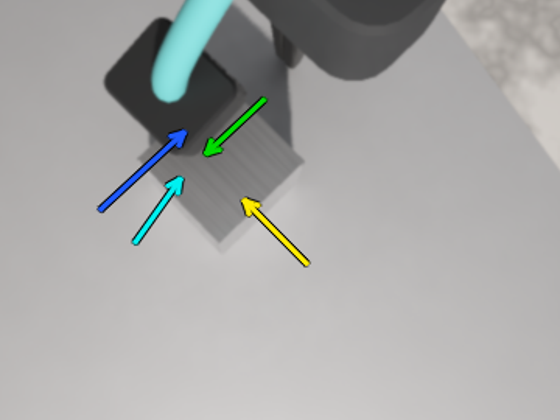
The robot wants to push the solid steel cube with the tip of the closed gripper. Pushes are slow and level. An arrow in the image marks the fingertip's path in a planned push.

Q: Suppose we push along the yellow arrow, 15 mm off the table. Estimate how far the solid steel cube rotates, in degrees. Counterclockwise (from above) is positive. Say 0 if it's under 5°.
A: 0
